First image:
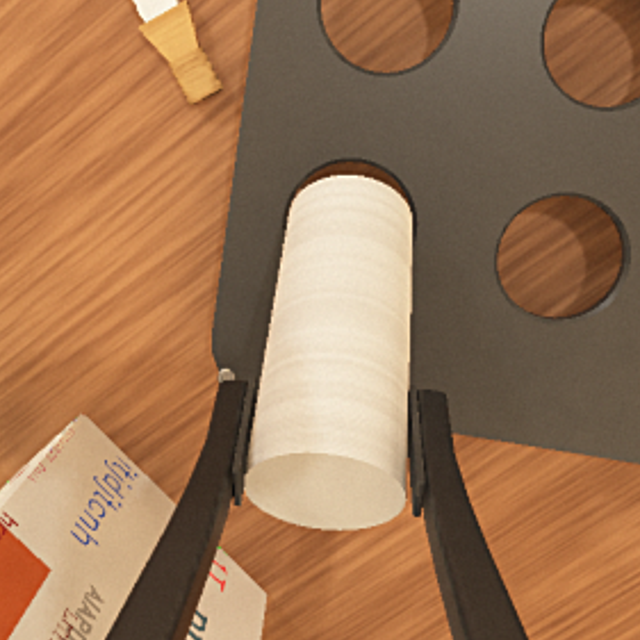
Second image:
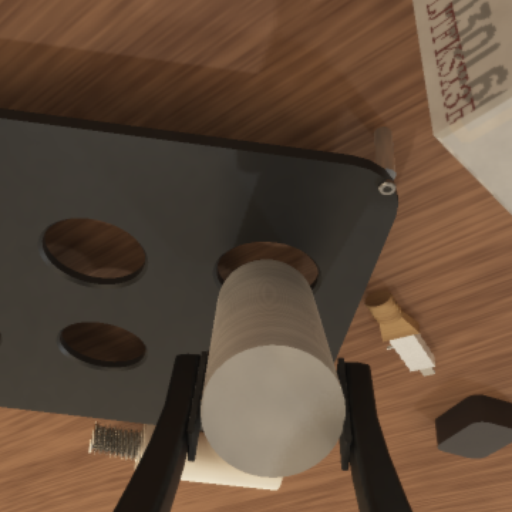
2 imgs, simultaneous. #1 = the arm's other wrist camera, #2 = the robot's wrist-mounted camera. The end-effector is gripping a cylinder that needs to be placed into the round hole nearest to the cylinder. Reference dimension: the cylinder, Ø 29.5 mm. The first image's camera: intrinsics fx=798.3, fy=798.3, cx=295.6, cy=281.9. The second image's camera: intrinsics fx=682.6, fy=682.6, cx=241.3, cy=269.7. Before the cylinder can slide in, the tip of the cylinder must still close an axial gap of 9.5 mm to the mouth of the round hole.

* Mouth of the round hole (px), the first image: (349, 225)

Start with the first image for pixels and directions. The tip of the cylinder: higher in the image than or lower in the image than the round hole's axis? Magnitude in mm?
Higher, 2.1 mm

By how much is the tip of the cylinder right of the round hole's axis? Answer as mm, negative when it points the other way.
-0.1
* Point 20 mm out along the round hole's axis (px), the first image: (351, 237)
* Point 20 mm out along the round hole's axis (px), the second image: (263, 331)
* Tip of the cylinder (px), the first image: (350, 222)
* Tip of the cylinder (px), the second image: (265, 306)
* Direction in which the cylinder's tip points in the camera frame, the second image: [0.01, -0.25, 0.97]

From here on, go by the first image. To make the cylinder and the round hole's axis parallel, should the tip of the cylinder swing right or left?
Left
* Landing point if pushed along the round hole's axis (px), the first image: (349, 217)
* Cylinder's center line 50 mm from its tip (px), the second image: (270, 372)
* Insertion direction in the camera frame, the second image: [0.07, -0.78, 0.62]

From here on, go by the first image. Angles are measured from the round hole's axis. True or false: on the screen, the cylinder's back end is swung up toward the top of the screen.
False
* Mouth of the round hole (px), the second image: (267, 277)
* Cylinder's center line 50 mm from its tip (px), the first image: (333, 398)
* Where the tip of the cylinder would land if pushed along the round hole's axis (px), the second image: (267, 281)

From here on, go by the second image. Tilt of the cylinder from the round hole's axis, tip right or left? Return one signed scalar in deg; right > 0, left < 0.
-2
